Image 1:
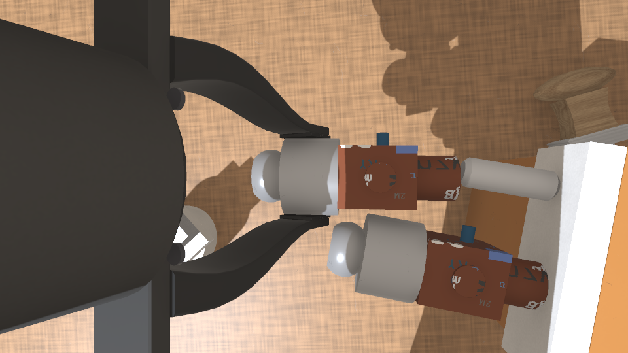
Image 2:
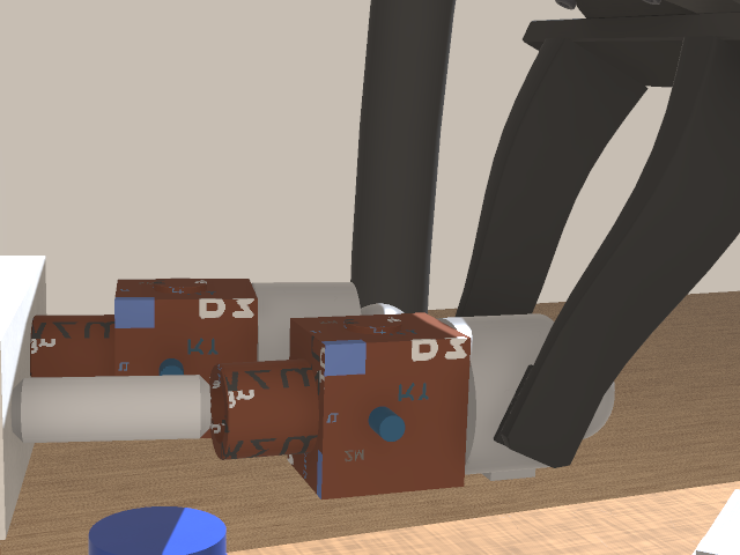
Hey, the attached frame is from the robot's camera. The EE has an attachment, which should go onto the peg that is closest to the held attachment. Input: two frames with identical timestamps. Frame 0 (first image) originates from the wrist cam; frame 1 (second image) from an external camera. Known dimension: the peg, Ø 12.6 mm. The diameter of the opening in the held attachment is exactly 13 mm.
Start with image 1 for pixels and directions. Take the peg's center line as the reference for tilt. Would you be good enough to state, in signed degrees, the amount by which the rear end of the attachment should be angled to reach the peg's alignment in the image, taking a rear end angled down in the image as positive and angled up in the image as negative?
-9°
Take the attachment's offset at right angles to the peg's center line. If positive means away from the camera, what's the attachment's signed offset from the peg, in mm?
+2.0 mm
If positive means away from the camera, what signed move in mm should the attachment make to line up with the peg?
-2.0 mm
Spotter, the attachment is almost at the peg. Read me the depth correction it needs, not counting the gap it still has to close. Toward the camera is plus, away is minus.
+2.0 mm
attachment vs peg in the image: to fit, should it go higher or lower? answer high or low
high
